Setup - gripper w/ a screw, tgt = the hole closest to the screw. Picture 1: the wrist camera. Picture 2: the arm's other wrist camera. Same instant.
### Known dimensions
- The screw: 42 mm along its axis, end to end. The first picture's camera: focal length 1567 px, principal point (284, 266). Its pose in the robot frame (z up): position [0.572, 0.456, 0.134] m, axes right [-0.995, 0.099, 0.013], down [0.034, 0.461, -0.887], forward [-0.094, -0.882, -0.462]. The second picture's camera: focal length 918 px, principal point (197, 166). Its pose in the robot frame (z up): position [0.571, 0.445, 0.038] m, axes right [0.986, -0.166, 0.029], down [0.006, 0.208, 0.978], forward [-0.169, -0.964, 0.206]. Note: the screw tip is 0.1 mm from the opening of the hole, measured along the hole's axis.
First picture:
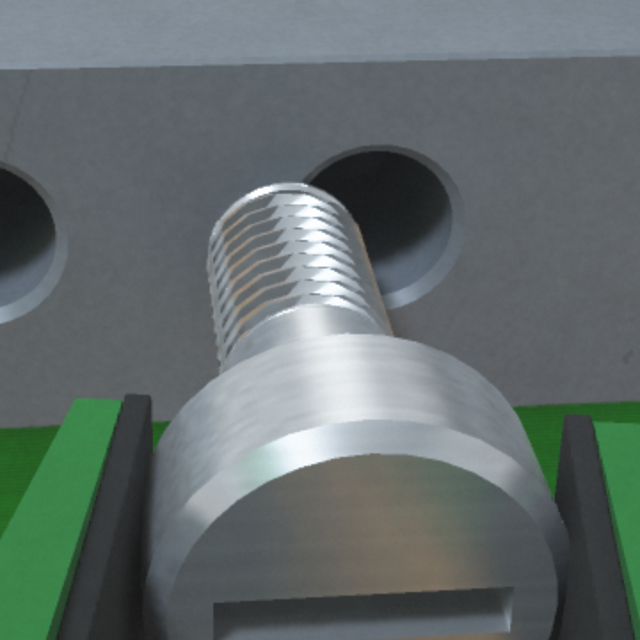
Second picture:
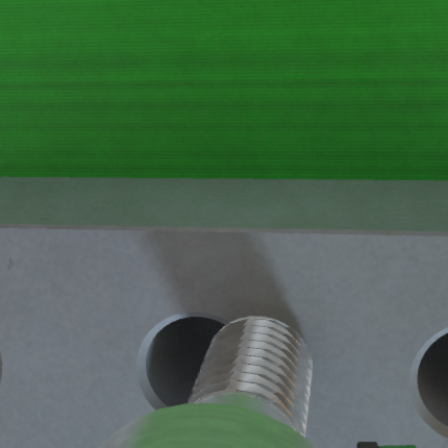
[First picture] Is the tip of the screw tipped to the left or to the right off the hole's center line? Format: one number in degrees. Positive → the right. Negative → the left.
0
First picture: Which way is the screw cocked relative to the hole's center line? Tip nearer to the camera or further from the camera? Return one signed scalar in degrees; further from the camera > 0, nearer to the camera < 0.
0
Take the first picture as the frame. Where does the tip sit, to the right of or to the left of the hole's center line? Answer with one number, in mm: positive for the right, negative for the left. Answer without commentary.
-7.0
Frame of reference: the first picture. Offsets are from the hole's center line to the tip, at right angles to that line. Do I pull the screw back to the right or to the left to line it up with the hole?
right
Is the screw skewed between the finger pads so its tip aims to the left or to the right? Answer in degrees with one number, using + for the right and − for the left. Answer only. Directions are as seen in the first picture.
-9
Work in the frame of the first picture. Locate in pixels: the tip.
(283, 250)
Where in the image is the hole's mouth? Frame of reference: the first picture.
(374, 230)
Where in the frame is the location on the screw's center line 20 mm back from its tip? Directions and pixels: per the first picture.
(314, 390)
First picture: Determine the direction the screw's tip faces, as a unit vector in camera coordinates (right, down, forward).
[-0.10, -0.46, 0.88]
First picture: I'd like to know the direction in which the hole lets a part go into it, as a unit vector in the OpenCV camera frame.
[-0.10, -0.46, 0.88]
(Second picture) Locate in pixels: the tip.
(259, 363)
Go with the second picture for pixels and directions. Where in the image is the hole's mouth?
(198, 371)
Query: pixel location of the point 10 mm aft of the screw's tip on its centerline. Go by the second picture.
(248, 405)
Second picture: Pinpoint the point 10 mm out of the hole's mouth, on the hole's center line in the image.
(181, 413)
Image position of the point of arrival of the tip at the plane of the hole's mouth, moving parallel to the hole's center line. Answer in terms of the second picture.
(259, 363)
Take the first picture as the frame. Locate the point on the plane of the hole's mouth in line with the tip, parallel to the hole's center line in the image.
(283, 249)
